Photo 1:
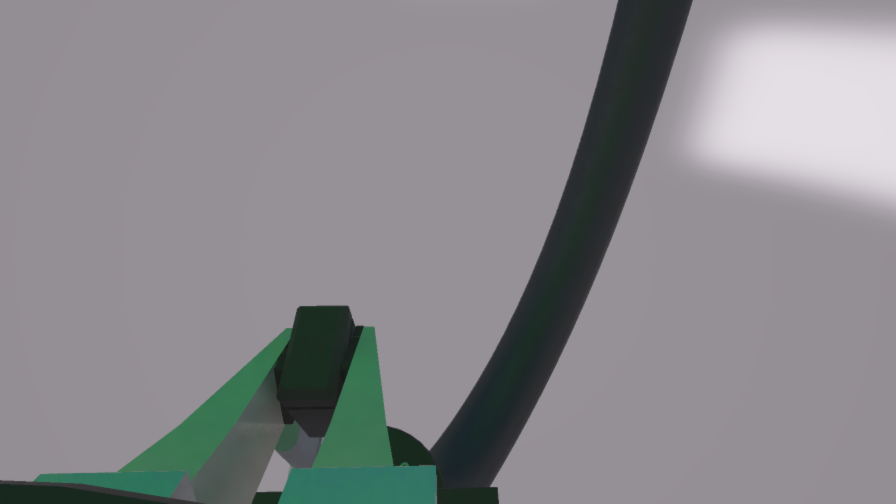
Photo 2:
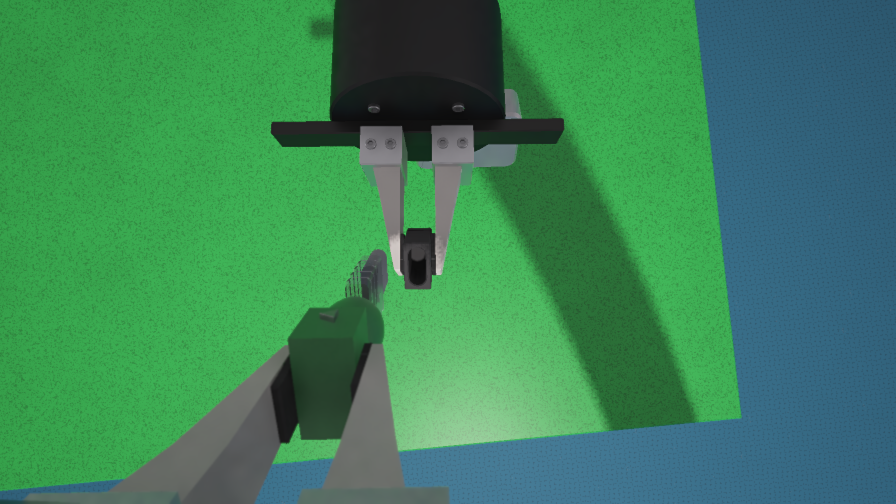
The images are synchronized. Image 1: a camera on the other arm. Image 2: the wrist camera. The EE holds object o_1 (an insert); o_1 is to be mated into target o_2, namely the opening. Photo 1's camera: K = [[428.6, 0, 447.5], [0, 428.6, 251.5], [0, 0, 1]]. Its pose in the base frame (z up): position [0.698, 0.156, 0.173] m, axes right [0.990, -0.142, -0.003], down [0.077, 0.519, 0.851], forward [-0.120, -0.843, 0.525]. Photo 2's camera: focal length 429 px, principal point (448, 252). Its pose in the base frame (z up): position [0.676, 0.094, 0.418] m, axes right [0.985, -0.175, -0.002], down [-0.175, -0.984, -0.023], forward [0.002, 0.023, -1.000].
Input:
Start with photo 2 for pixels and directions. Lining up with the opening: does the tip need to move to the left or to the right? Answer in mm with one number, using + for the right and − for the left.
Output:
13
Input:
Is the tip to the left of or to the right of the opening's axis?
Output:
Left
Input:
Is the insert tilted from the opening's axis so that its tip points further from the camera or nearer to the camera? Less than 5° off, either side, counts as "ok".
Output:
ok
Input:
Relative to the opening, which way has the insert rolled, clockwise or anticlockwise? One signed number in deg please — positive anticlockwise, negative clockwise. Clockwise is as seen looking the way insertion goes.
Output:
0
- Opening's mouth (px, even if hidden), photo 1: (338, 393)
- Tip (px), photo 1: (289, 421)
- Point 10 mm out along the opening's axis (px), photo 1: (346, 408)
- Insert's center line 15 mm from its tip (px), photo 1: (305, 440)
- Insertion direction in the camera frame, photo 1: [0.00, -0.63, -0.78]
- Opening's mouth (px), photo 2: (417, 266)
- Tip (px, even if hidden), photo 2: (379, 267)
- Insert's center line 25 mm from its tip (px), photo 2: (368, 294)
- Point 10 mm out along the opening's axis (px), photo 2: (415, 276)
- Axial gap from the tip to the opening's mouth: 9 mm
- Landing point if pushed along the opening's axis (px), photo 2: (382, 259)
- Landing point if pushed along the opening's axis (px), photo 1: (278, 408)
